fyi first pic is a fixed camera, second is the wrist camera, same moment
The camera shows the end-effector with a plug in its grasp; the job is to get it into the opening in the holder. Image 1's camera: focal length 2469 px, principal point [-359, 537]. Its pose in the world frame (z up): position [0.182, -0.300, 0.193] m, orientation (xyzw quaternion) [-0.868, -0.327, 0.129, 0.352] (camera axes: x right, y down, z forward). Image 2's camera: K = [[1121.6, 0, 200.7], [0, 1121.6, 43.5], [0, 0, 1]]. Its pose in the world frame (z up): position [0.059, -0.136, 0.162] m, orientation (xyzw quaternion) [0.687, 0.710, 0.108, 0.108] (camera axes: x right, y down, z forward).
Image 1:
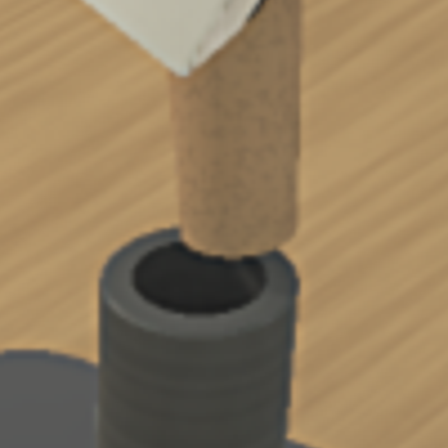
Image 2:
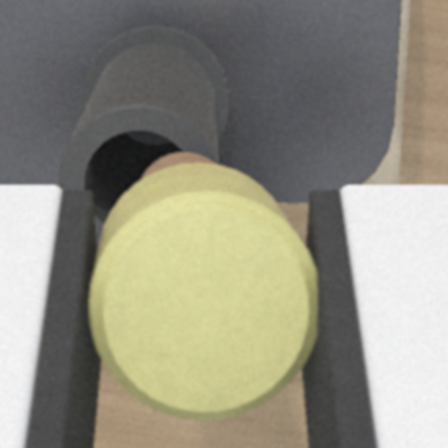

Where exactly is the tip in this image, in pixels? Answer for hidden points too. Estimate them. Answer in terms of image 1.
[238, 229]
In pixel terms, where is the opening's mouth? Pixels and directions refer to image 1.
[199, 276]
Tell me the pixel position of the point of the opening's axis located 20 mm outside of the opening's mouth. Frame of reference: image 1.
[208, 76]
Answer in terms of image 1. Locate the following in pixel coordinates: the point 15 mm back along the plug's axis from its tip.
[233, 71]
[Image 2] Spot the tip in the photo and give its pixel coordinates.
[184, 200]
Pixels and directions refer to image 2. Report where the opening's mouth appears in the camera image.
[138, 183]
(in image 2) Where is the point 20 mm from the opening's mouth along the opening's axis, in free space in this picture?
[126, 247]
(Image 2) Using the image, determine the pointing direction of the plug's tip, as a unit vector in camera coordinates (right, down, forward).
[-0.05, -0.04, 1.00]
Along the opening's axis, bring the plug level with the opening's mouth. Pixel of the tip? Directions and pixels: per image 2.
[184, 193]
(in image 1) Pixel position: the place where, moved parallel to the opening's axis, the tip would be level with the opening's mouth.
[237, 253]
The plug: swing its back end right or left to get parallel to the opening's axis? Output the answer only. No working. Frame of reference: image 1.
Right
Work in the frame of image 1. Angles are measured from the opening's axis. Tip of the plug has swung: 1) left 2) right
2
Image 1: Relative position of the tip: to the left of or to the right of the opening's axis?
Right
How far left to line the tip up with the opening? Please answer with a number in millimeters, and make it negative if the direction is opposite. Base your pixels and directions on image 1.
3
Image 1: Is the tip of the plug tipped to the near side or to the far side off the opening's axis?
Near side
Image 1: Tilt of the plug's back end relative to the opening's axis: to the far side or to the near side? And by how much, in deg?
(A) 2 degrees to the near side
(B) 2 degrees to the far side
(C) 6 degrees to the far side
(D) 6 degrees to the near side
C
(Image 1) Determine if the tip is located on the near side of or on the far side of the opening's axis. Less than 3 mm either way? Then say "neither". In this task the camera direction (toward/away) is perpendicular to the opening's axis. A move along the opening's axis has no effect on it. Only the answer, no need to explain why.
Far side
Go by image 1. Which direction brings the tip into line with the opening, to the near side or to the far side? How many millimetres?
Near side, 4 mm
